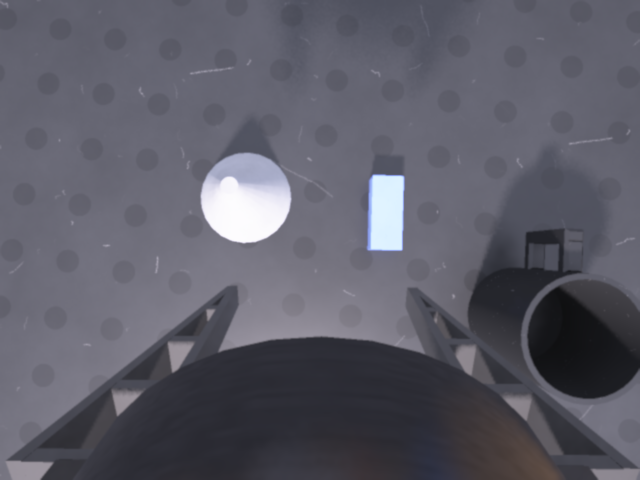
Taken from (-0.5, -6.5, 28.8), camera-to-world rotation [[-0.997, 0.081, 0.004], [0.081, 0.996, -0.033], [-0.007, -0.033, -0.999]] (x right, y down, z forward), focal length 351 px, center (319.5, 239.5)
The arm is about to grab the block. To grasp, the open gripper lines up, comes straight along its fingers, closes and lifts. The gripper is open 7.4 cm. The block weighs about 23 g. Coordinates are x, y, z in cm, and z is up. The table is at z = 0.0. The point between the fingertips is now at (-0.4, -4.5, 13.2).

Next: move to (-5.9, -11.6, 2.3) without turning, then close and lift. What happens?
The fingers miss it, and close on air.

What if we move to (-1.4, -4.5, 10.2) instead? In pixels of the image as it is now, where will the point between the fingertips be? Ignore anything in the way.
(342, 287)

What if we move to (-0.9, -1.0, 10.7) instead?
(337, 358)
